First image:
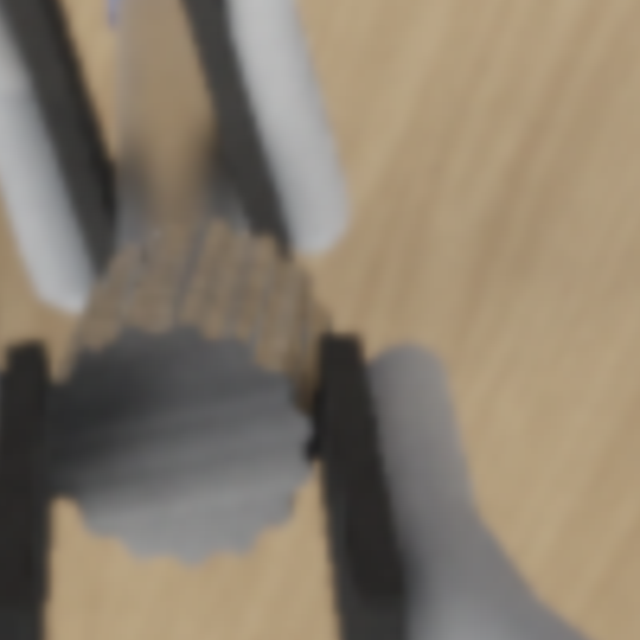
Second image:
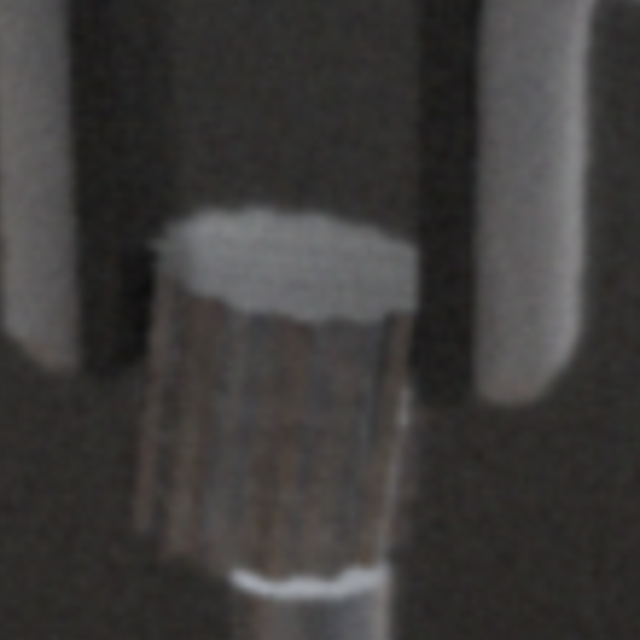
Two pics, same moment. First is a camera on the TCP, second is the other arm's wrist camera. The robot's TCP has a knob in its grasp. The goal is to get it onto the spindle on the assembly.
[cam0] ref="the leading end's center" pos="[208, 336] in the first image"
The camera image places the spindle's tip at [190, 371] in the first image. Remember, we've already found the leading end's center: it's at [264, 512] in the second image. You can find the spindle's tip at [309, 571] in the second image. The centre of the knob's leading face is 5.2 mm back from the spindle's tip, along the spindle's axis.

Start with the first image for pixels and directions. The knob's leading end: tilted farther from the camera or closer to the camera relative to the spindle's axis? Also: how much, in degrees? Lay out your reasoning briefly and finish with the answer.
Leading end at [208, 336]
10 mm back along its center line: [186, 411]
If it were straight, that would be at [215, 432]
The difference has a component of 21.2 px closer to the camera
At about 14.39 px/mm, that's 21.2 / 14.39 = 1.5 mm
Its rear end leans asin(1.5 / 10) = 9° that way, so its leading end points farther from the camera
Answer: Farther, 9°
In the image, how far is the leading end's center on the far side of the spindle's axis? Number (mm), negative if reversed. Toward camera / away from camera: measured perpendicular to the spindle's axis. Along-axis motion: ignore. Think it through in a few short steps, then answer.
The first image: leading end at [208, 336], spindle at [190, 371]
The second image: leading end at [264, 512], spindle at [309, 571]
Let g be the gap along the axis, d the offset away from the first image's camera, and s the offset to the right in the first image
s ≈ 1.2 mm
In the first image it looks -2.0 mm out along the axis: 0.56 g + 0.83 d - 0.01 s = -2.0
In the second image it looks 3.2 mm out along the axis: 0.95 g + 0.32 d + 0.07 s = 3.2
Solving: g = 5.3 mm, d = -6.0 mm
Answer: -6.0
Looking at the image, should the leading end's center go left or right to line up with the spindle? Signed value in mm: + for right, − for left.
-1.2
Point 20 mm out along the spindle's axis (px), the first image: [203, 567]
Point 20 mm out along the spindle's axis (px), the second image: [309, 222]
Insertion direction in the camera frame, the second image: [0.00, 0.97, 0.22]
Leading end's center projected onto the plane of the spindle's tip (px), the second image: [265, 604]
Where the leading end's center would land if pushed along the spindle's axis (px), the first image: [204, 291]
